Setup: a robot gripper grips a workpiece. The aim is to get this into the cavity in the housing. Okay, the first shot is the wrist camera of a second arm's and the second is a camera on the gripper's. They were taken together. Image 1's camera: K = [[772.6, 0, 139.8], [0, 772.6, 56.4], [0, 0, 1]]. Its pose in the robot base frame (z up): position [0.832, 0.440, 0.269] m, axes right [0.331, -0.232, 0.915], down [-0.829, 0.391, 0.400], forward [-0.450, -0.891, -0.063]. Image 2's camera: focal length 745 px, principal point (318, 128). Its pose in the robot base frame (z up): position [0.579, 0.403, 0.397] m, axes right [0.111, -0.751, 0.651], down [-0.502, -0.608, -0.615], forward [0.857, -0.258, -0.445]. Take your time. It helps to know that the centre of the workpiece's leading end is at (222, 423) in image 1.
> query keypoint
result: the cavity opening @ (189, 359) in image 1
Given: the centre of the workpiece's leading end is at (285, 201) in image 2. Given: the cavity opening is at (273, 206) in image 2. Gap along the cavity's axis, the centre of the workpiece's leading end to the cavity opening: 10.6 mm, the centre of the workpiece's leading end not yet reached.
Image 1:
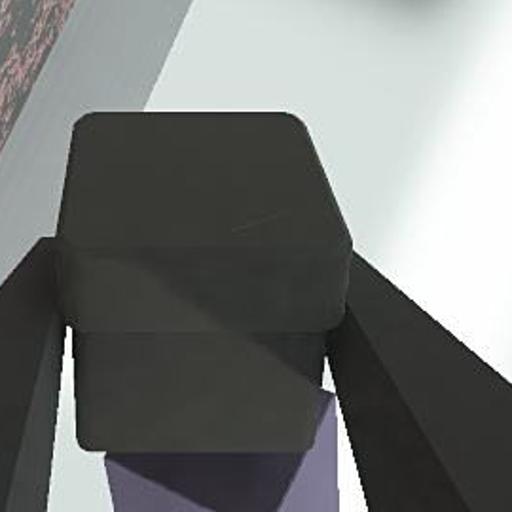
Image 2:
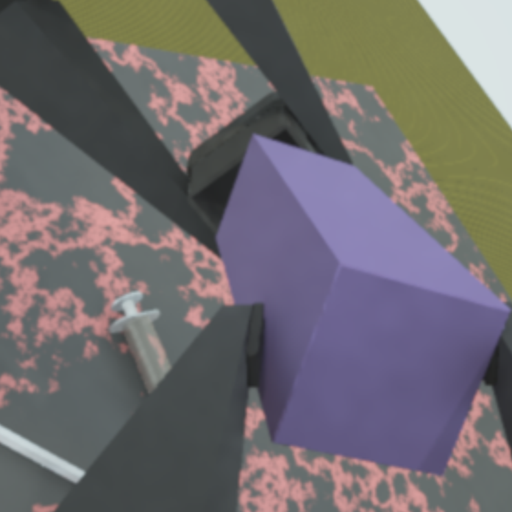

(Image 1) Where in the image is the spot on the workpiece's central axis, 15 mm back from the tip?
(229, 486)

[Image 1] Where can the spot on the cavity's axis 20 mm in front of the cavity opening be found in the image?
(186, 449)

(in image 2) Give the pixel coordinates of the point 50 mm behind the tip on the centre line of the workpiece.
(333, 278)

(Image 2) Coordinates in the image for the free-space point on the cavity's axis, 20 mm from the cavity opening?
(278, 236)

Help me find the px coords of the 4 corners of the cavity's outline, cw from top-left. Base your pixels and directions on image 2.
(190, 197), (285, 128), (353, 215), (261, 281)

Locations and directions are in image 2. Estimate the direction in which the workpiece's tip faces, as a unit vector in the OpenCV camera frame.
[-0.22, -0.20, 0.95]

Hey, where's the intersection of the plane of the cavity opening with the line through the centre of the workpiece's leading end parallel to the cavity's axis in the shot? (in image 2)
(282, 187)

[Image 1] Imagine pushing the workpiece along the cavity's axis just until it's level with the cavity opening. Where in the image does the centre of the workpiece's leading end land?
(224, 374)

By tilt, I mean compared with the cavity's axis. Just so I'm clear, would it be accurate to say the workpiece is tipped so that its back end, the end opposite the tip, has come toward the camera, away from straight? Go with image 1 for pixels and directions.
No

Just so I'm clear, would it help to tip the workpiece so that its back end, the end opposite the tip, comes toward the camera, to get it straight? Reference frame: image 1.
Yes

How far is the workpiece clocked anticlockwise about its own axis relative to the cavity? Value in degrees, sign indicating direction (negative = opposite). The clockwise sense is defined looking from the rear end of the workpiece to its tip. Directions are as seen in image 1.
+33

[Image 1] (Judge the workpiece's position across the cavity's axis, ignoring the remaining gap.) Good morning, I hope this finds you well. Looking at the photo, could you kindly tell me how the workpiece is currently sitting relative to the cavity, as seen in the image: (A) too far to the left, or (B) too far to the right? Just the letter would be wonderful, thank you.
B

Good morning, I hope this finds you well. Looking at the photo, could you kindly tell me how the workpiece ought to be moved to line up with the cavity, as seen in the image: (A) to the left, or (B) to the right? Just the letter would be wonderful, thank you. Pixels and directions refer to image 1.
A

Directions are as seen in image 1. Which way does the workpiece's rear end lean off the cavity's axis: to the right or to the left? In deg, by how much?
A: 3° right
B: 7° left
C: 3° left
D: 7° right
D

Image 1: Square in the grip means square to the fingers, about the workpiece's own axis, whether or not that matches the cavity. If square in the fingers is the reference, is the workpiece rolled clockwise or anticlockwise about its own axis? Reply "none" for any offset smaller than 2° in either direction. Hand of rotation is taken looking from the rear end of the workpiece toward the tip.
clockwise

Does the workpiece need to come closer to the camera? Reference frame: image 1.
No.

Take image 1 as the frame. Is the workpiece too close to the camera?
Yes.
